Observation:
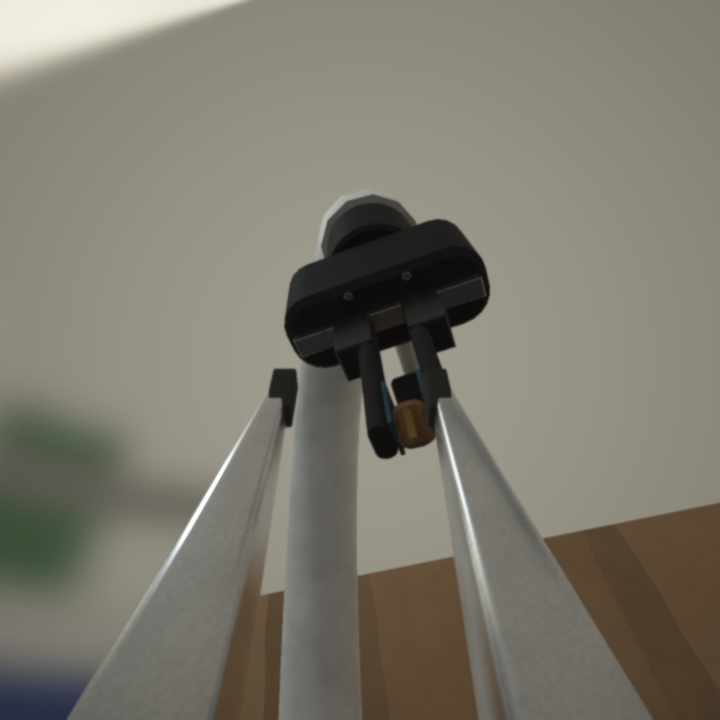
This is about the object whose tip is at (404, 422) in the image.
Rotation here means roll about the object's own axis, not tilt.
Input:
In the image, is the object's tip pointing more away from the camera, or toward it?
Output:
Toward
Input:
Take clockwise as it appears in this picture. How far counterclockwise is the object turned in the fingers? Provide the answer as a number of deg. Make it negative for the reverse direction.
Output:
-4
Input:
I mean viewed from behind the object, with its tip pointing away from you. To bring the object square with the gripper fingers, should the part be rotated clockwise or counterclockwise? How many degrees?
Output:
Clockwise, 4 degrees
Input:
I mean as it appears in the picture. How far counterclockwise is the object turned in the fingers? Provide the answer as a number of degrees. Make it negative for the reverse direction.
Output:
-4
